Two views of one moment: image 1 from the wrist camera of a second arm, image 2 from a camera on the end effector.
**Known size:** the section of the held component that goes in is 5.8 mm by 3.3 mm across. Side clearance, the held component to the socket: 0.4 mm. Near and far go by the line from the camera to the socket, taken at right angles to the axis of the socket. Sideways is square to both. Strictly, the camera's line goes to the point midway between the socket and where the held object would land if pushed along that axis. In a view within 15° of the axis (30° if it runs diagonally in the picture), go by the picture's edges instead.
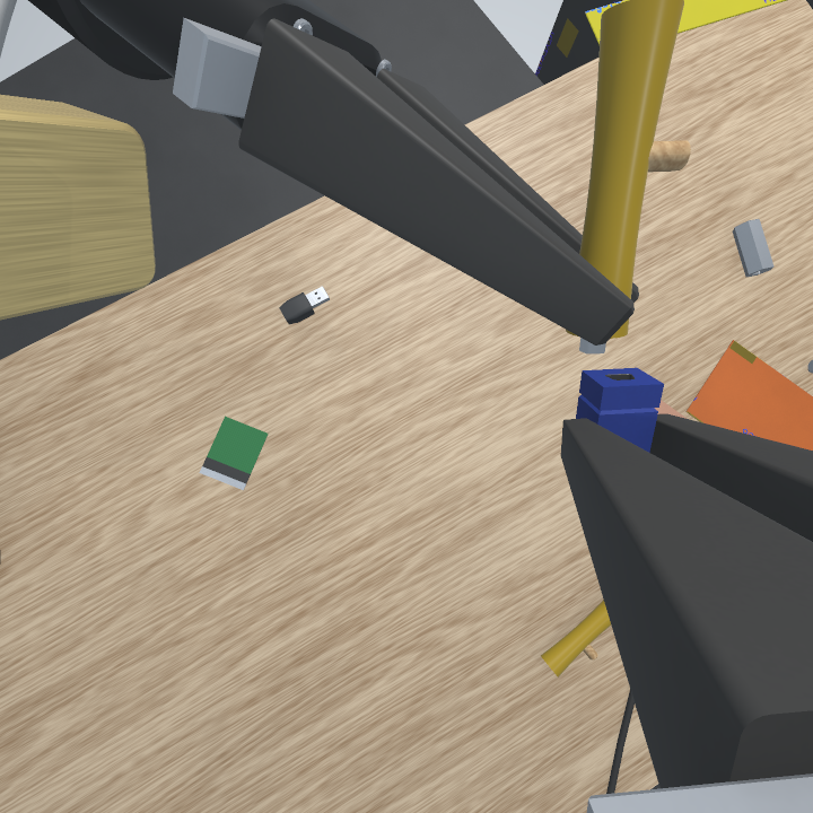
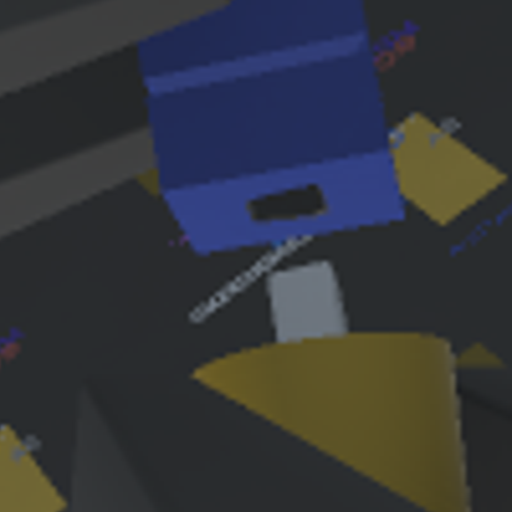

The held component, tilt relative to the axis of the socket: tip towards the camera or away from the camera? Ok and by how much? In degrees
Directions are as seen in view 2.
0 deg
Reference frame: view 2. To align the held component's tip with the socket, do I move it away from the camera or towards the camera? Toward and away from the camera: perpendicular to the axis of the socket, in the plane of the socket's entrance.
away
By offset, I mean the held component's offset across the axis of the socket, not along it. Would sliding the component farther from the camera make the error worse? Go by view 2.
No
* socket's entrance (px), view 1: [621, 376]
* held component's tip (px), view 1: [593, 352]
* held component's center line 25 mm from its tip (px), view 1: [608, 240]
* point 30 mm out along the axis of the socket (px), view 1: [643, 247]
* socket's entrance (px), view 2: [286, 205]
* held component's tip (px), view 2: [302, 278]
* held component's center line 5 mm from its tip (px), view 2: [317, 365]
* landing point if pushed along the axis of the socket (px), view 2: [282, 167]
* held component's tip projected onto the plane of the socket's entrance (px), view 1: [589, 377]
